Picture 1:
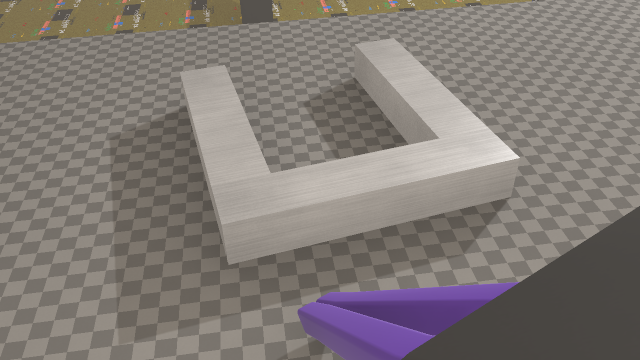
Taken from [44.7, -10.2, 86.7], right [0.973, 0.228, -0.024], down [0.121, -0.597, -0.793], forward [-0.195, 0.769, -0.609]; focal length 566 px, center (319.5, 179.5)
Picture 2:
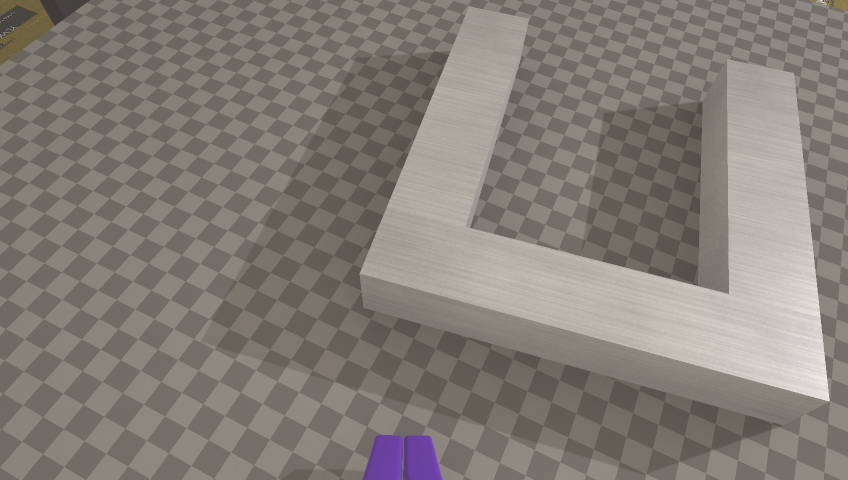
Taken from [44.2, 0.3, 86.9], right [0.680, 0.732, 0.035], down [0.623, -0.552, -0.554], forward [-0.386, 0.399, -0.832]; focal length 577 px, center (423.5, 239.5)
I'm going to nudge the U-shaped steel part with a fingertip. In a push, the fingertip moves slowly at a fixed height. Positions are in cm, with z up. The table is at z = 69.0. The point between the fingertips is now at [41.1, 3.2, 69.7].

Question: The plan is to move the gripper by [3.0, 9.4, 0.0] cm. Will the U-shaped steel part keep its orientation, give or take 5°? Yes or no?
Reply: No
